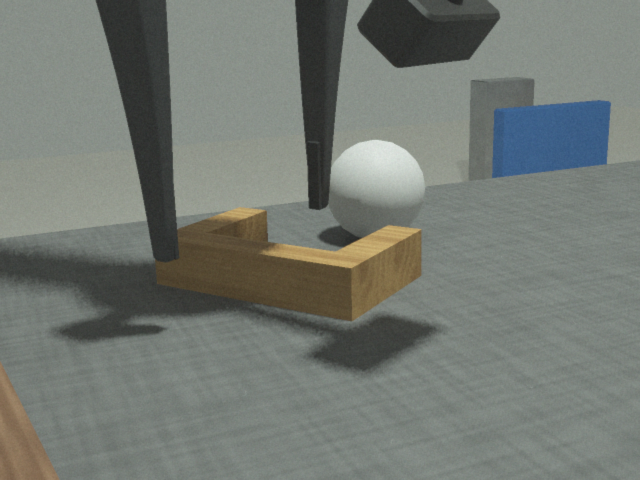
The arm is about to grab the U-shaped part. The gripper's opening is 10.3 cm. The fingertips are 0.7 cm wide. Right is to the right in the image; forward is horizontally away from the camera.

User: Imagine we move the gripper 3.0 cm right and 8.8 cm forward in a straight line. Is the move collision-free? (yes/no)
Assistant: no
